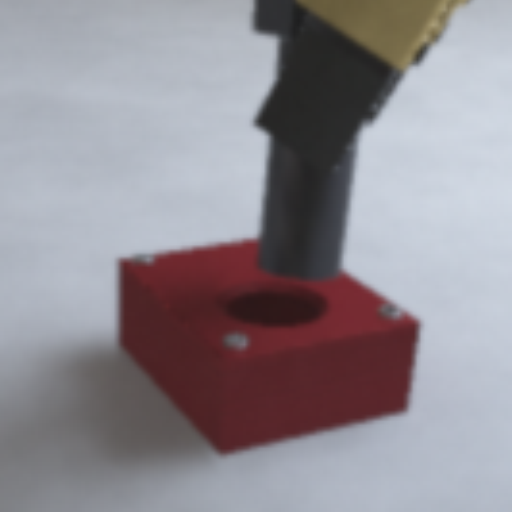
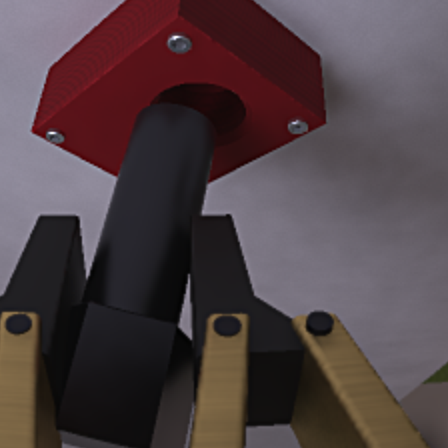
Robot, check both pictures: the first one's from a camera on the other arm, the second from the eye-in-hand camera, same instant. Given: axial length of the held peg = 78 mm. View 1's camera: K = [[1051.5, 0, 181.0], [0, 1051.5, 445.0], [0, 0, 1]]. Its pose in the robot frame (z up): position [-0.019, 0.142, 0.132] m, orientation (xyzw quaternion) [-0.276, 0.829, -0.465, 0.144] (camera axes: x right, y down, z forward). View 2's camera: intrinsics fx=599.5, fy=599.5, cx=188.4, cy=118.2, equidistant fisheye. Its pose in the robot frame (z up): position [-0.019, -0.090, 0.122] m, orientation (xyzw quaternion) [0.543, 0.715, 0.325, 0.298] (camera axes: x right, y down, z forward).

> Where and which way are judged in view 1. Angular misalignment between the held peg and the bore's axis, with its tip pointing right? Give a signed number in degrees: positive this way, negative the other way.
-2
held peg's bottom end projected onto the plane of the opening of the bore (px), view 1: [296, 297]
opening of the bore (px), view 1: [272, 303]
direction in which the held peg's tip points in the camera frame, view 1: [-0.07, 0.90, 0.44]
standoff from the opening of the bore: 7.8 mm
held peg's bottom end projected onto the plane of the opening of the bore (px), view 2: [178, 106]
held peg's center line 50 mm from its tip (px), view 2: [128, 318]

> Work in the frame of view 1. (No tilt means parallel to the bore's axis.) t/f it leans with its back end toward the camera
false

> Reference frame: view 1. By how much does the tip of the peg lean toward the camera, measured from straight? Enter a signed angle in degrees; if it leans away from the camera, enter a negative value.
6°
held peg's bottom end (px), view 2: [175, 130]
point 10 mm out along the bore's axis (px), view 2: [198, 148]
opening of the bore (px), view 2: [200, 117]
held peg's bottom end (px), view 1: [298, 267]
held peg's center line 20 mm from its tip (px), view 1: [308, 186]

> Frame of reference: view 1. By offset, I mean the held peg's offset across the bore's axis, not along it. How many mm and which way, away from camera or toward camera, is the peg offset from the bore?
4.5 mm away from the camera.

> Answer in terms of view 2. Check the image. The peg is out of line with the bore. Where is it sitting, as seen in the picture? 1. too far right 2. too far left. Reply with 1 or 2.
2

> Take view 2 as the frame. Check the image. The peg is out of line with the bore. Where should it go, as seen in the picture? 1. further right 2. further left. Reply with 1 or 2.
1
